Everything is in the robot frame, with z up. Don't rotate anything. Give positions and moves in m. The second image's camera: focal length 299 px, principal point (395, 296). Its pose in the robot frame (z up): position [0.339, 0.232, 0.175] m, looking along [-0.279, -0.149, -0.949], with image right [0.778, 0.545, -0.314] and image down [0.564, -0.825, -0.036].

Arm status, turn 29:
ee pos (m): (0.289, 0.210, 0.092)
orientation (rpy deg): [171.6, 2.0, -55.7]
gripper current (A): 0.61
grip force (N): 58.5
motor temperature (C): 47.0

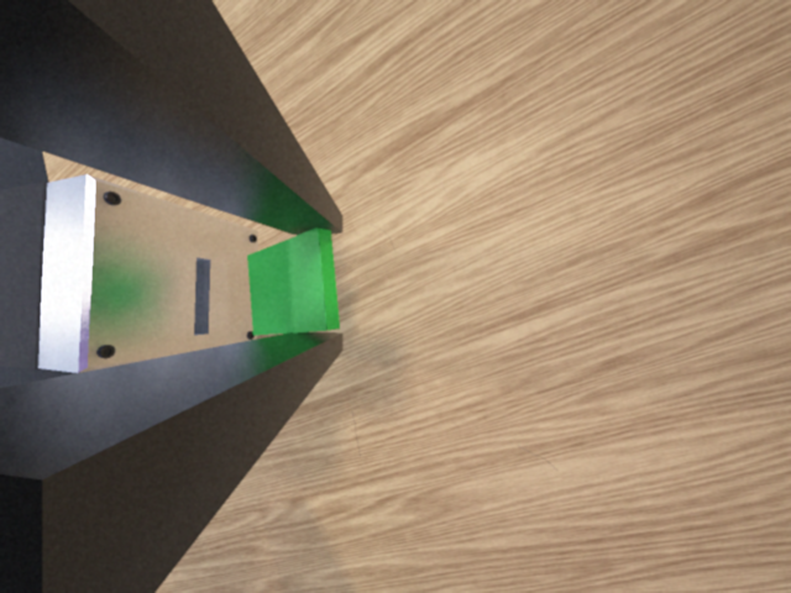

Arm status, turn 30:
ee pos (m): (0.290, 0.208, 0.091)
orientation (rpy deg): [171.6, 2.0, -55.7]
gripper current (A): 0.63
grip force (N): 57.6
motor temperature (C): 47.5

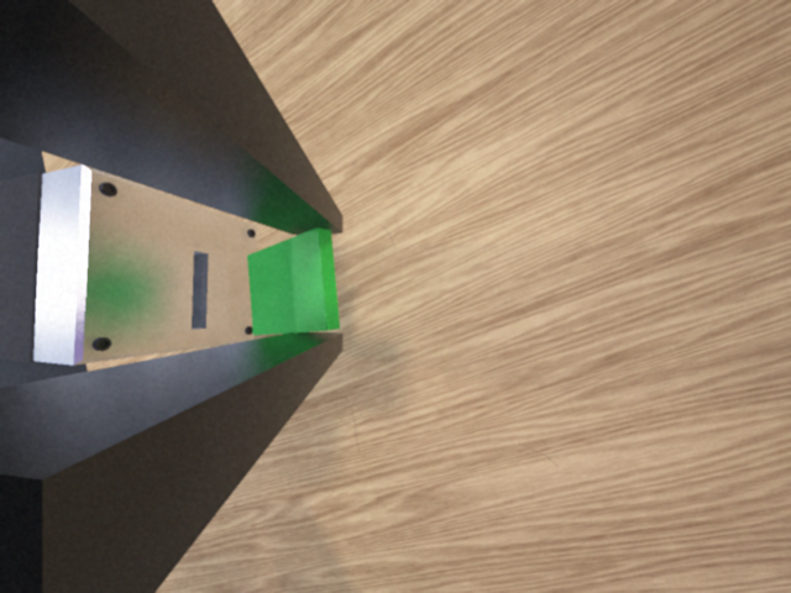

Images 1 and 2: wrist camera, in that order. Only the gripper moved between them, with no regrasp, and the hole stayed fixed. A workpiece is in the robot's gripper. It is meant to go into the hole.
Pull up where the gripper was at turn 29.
(0.289, 0.210, 0.092)
